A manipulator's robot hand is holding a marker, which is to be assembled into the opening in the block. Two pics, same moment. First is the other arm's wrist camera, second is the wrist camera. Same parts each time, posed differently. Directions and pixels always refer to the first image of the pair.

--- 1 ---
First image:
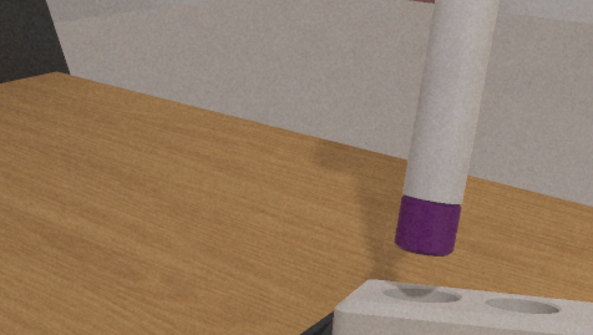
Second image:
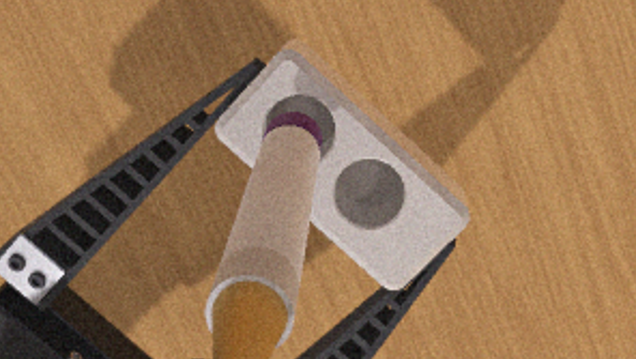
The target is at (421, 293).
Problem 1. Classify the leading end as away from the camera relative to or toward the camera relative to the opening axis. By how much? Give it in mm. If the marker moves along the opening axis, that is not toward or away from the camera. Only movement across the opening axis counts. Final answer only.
0 mm
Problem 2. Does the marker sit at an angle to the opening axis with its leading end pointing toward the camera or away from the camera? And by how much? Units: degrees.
away, 4°
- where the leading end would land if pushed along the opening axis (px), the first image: (418, 293)

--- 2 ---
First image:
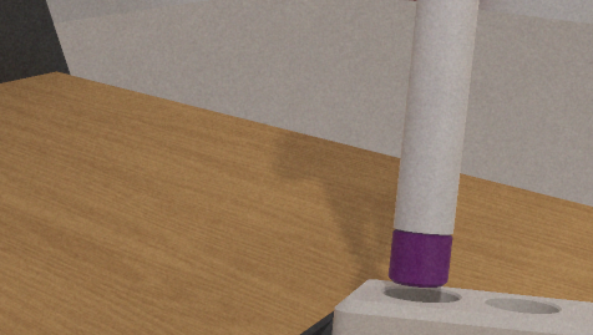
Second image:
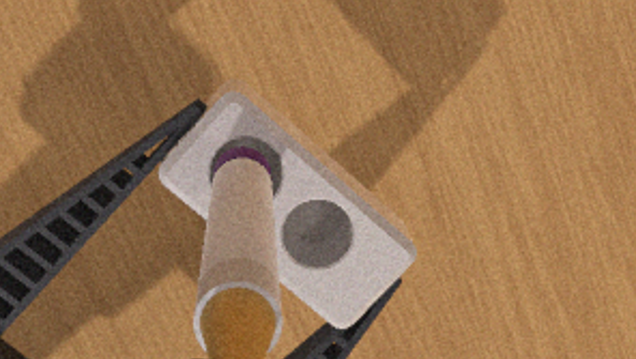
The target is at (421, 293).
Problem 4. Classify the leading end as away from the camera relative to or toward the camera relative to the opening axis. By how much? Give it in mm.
0 mm
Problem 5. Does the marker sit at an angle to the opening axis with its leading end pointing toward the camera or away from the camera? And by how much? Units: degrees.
0°
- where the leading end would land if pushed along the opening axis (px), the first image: (416, 293)

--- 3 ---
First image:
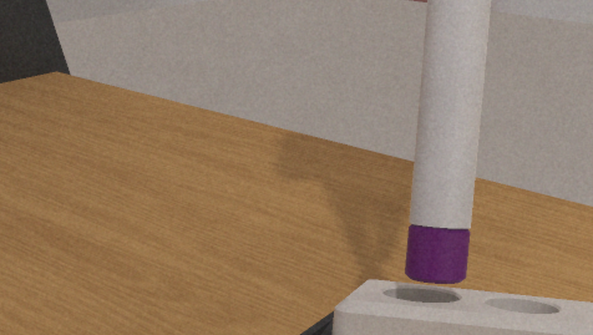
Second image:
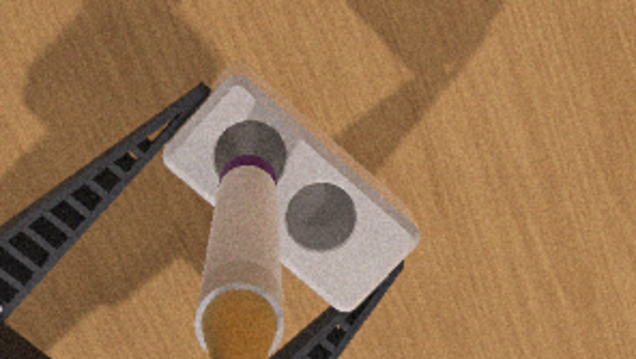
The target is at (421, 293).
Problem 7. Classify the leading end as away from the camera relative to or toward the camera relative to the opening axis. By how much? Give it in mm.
toward, 5 mm
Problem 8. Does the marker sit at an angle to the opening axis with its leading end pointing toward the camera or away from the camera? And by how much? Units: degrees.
0°
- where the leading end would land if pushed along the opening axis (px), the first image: (433, 298)

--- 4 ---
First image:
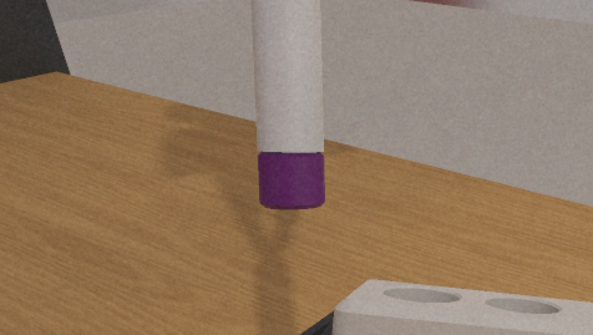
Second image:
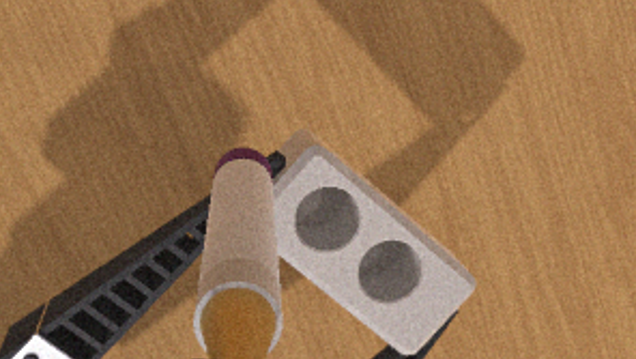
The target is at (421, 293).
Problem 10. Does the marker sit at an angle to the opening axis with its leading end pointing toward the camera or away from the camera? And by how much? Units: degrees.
away, 3°
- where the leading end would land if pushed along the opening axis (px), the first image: (286, 282)
